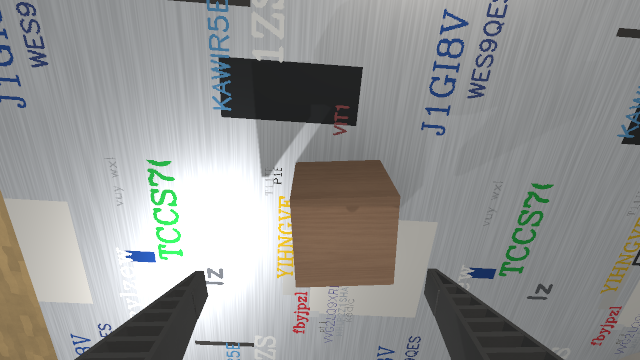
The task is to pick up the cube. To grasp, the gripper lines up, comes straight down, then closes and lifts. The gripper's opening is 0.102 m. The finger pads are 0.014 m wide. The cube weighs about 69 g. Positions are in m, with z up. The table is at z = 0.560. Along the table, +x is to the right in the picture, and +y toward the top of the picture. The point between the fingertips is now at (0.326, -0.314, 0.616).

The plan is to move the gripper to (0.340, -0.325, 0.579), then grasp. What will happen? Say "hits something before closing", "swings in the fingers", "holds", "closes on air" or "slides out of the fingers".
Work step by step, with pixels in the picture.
Open fingertips: (253, 255) and (427, 253)
Their height above the table: 0.019 m
Way in: clear.
The fingers overlap it by 0.029 m from their tips.
Width at the pads: 0.048 m
Once gripped, the pads press on it head-on.
Weight: about 69 g
Center of mass: (341, 218), 0.024 m horizontally from the middle of where it's gripped
The pads can hold that.
Answer: holds
